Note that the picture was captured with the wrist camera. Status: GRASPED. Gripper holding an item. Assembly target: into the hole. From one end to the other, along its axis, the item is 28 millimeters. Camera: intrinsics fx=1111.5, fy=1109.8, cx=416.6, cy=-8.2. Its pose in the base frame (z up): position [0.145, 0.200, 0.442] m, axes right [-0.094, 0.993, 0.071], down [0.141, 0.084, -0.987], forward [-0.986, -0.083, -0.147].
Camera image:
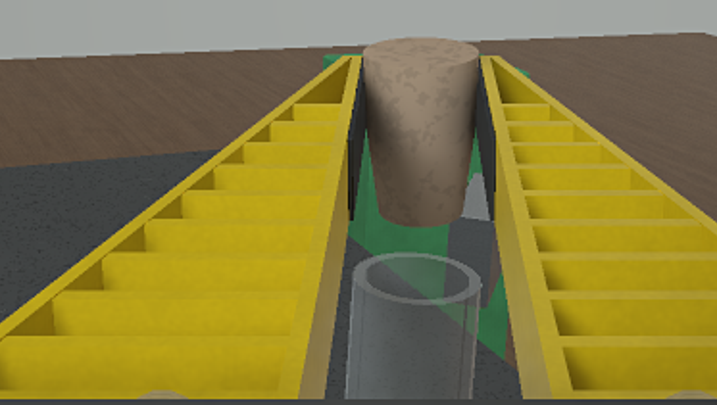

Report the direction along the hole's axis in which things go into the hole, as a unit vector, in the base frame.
[0.00, 0.00, -1.00]
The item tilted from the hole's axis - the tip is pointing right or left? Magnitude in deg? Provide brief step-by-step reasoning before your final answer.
Tip at [420, 209]
20 mm back along its center line: [420, 97]
If it were straight, that would be at [429, 95]
The difference has a component of 8.3 px left
At about 6.02 px/mm, that's 8.3 / 6.02 = 1.4 mm
Its top leans asin(1.4 / 20) = 4° that way, so its tip points right
So: 4 deg right
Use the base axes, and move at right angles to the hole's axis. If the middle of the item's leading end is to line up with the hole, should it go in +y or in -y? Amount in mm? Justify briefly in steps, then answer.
Move right ≈ 0.2 mm, along [-0.07, 1.00, 0.00]
Move away from the camera ≈ 5.2 mm, along [-1.00, -0.07, 0.00]
y: 0.2 × 1.0 + 5.2 × -0.07 = -0.2 mm
So: 0.2 mm -y
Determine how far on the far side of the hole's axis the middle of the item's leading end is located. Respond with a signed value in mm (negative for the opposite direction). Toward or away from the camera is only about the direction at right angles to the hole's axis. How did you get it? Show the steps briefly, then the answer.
Tip at [420, 209], hole at [417, 277]
Gap along the axis ≈ 14.2 mm
Pushed straight in, it lands at [414, 289]
Its miss has a component of 12.1 px towards the camera
Scale that way ≈ 2.33 px/mm
Offset = 12.1 / 2.33 = 5.2 mm
So: -5.2
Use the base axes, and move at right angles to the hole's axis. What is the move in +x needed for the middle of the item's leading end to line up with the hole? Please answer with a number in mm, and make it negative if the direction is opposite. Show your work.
Move right ≈ 0.2 mm, along [-0.07, 1.00, 0.00]
Move away from the camera ≈ 5.2 mm, along [-1.00, -0.07, 0.00]
x: 0.2 × -0.07 + 5.2 × -1.0 = -5.2 mm
So: -5.2
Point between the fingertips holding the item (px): [420, 88]
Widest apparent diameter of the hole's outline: 105 px
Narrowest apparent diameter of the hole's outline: 42 px
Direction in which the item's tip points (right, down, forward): [0.00, 0.98, 0.21]
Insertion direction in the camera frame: [-0.07, 0.99, 0.15]
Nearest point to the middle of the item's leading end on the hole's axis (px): [422, 199]
